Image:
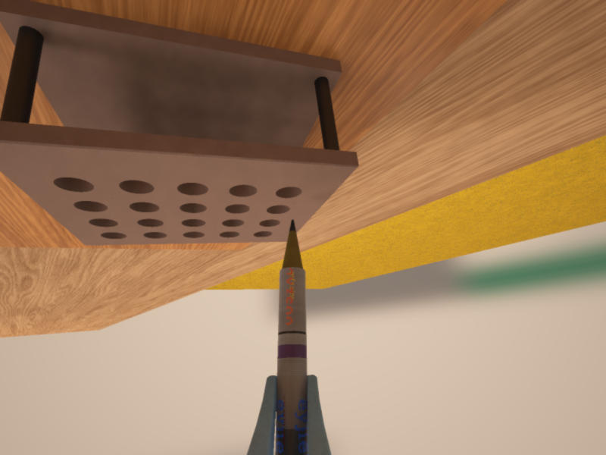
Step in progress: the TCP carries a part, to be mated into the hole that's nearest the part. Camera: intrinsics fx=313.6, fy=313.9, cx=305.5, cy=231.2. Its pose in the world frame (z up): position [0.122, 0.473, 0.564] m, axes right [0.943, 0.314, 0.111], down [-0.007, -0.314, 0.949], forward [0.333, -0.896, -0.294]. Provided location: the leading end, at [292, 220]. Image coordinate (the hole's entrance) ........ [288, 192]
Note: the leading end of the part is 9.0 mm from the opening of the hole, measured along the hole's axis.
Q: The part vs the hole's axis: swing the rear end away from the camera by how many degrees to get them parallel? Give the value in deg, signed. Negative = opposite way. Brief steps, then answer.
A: If it were straight, the part would be seen about 71° from end-on
It's seen about 61° from end-on
Its rear end leans 71 - 61 = 10° closer to the camera, so its leading end points farther from the camera
Answer: 10
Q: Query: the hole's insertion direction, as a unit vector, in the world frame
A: [0.00, 0.00, -1.00]
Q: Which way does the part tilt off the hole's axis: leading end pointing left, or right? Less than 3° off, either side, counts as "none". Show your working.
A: Leading end at [292, 220]
50 mm back along its center line: [292, 379]
If it were straight, that would be at [309, 376]
The difference has a component of 16.4 px left
At about 3.48 px/mm, that's 16.4 / 3.48 = 4.7 mm
Its rear end leans asin(4.7 / 50) = 5° that way, so its leading end points right
Answer: right
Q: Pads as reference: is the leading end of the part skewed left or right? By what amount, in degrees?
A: 0°
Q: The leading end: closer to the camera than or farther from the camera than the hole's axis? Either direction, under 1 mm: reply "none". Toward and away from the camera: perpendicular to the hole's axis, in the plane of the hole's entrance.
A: farther
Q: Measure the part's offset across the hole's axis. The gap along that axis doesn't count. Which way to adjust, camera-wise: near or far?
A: Near.
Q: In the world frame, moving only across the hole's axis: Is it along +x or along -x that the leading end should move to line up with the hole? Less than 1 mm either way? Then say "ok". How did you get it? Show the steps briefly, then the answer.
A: Move right ≈ -0.3 mm, along [0.95, 0.31, 0.00]
Move farther from the camera ≈ -3.4 mm, along [0.31, -0.95, 0.00]
x: -0.3 × 0.95 + -3.4 × 0.31 = -1.3 mm
Answer: -x
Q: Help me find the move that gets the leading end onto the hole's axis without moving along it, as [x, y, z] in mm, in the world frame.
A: [-1.4, 3.1, 0.0]
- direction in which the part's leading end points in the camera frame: [-0.02, -0.89, 0.46]
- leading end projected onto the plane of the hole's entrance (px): [290, 196]
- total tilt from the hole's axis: 11°
